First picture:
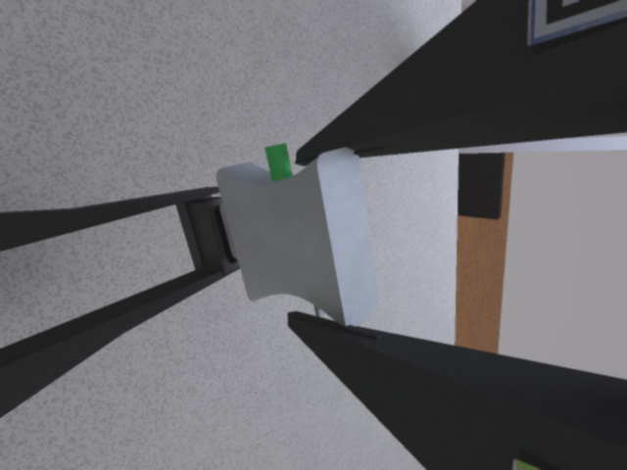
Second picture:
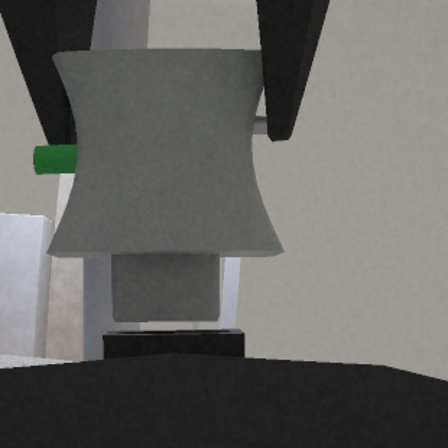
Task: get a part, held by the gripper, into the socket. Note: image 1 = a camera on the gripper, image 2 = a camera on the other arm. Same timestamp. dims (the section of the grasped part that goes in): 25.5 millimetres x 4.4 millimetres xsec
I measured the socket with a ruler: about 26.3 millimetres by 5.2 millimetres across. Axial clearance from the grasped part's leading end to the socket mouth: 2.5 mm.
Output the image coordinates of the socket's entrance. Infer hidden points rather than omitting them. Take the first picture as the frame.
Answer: (226, 235)
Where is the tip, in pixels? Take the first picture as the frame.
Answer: (230, 230)
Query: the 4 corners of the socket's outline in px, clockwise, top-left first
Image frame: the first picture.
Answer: (213, 208), (224, 205), (238, 260), (229, 264)
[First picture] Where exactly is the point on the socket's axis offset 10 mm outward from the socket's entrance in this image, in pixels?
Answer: (239, 236)
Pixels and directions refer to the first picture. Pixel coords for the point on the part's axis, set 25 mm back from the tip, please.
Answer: (267, 234)
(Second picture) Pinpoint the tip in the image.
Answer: (165, 321)
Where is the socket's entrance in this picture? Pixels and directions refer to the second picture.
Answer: (173, 332)
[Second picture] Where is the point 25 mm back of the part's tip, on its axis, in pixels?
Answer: (165, 215)
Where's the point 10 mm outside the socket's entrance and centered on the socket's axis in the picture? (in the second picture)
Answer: (173, 289)
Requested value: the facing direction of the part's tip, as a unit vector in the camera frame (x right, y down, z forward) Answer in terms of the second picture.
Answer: [0.01, 1.00, 0.02]
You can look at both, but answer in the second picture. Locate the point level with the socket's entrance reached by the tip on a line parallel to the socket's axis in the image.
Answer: (166, 331)
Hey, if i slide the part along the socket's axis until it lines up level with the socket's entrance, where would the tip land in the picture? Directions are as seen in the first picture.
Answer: (227, 230)
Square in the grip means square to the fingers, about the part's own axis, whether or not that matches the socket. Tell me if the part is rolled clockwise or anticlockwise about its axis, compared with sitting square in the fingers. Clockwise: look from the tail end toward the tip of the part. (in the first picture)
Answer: Anticlockwise
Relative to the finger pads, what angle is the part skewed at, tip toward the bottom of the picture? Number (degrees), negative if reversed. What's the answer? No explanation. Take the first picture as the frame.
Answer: -2
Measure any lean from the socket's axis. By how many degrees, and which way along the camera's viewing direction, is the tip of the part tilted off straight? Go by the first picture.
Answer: 2° toward the camera
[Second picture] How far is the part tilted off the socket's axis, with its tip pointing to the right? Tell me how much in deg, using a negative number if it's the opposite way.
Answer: 0
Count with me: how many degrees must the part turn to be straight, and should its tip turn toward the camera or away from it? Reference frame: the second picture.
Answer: 2 degrees, away from the camera.
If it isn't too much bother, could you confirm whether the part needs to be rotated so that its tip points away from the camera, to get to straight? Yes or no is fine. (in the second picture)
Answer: Yes
